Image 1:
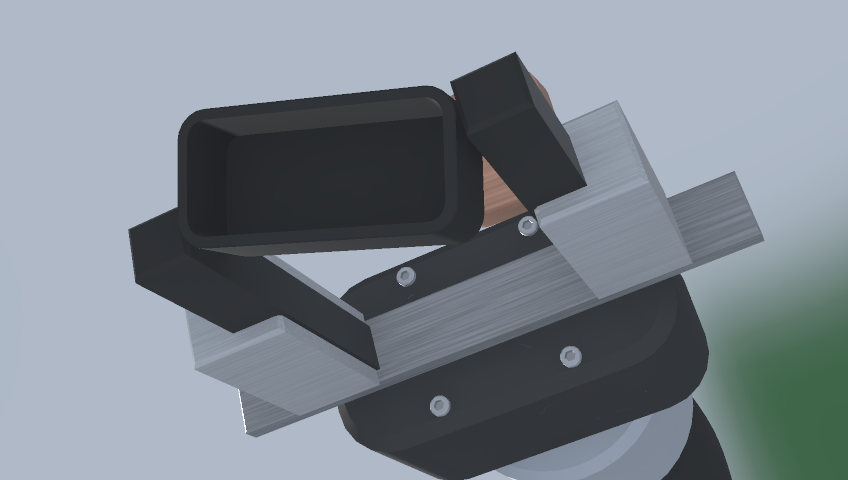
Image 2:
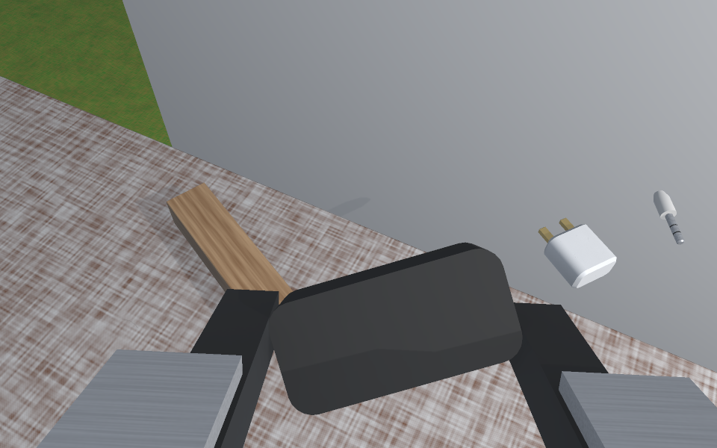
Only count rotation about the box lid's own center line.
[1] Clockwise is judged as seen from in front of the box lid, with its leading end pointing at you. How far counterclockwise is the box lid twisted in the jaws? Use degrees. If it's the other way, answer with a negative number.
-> -19
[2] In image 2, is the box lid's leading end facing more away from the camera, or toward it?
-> away
